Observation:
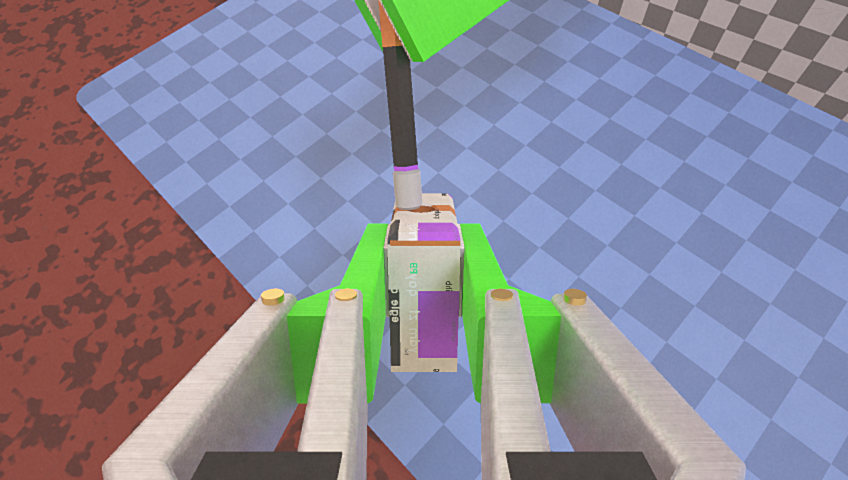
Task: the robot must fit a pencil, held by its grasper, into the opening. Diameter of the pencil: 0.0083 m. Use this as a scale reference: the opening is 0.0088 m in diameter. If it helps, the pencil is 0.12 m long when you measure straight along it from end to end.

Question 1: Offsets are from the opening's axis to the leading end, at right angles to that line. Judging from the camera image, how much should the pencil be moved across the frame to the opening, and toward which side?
4 mm toward the right
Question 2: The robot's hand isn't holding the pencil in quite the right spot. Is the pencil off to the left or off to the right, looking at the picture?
It's off to the left.
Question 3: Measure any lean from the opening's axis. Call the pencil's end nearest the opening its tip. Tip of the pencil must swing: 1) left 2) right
1
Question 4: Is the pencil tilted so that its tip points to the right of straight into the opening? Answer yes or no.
yes
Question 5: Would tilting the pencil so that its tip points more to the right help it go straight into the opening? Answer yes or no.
no
